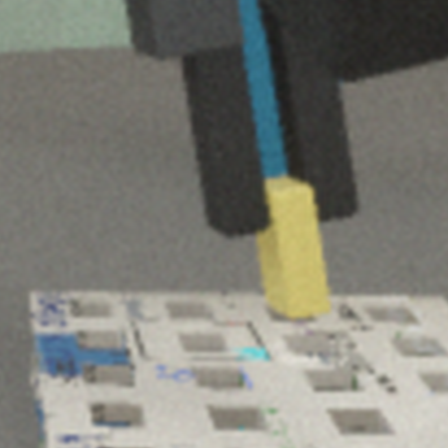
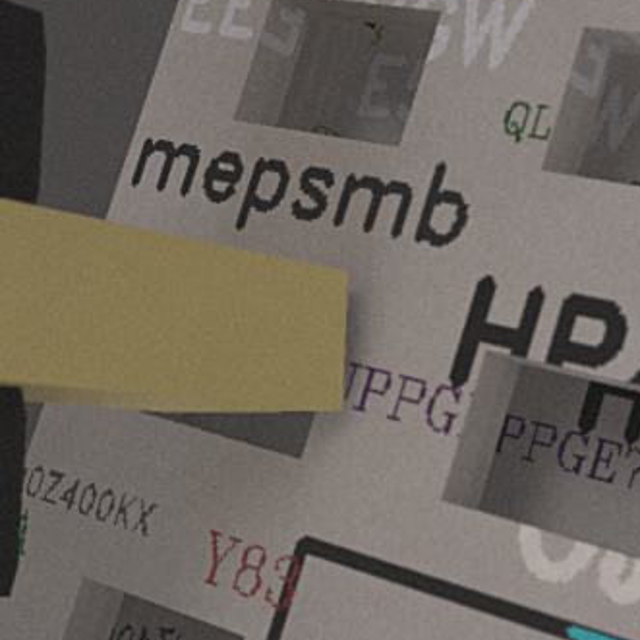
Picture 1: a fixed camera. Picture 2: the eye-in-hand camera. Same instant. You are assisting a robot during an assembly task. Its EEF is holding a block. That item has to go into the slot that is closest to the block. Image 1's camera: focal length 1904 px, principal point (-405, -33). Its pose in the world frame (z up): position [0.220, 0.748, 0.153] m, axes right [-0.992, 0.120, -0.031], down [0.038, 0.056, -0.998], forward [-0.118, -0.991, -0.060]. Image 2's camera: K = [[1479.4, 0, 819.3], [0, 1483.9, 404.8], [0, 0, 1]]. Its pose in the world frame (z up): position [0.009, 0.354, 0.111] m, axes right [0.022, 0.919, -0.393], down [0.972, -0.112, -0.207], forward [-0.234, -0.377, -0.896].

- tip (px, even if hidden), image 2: (261, 344)
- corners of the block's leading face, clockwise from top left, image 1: (269, 305), (304, 299), (329, 312), (292, 319)
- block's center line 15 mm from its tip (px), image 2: (99, 322)
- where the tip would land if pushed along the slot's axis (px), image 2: (279, 350)

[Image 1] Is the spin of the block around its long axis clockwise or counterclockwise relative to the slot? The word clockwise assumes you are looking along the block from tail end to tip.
counterclockwise
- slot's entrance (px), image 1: (288, 312)

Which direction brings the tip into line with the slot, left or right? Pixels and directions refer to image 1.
left

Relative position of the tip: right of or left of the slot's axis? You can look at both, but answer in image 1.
right
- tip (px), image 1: (298, 309)
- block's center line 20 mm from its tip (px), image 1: (287, 236)
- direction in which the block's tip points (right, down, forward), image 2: [0.42, 0.07, 0.91]
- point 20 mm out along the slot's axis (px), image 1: (288, 239)

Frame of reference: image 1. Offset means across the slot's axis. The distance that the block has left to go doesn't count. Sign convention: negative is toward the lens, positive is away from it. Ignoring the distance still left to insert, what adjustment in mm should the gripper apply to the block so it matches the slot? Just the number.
3

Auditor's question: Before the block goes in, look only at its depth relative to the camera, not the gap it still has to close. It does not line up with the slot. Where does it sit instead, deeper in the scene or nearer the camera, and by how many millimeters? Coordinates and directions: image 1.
Nearer the camera, 3 mm
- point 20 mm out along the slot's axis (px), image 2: (23, 298)

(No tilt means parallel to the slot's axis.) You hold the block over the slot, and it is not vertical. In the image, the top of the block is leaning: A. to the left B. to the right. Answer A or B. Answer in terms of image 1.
A

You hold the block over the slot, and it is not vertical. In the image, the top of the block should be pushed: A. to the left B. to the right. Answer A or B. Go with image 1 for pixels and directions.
B
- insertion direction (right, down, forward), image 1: [0.03, 1.00, 0.06]
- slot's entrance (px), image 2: (238, 365)
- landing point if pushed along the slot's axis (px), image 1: (298, 316)
